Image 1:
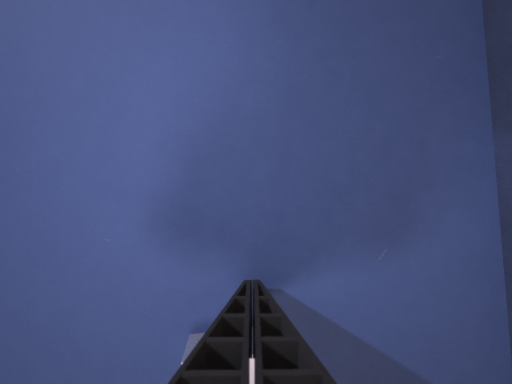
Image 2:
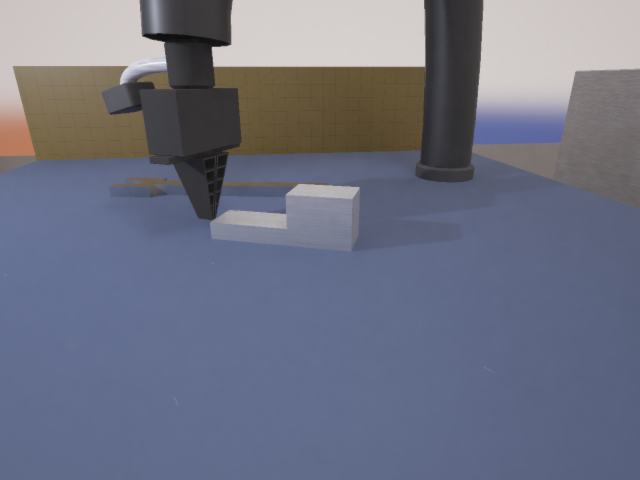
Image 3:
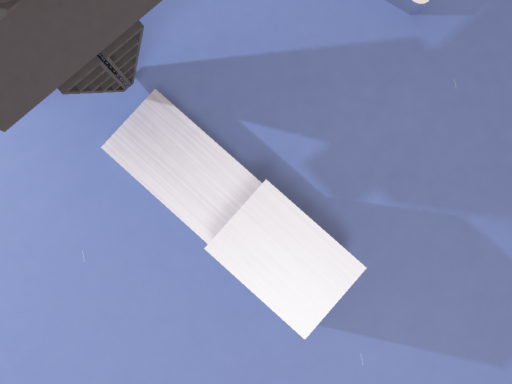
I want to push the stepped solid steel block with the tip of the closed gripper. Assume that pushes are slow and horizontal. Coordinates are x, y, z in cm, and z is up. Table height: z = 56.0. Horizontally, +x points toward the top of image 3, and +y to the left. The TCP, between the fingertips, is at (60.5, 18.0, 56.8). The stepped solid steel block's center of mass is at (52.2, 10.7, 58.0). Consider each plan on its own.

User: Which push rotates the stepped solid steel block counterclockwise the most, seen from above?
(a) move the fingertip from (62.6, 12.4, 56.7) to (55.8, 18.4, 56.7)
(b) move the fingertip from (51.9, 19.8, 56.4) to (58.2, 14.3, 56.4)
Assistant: (a)

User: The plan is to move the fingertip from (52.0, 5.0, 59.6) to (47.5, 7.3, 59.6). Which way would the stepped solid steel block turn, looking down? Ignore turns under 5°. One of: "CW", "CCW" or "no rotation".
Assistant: CW

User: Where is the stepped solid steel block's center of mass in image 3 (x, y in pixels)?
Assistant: (251, 227)
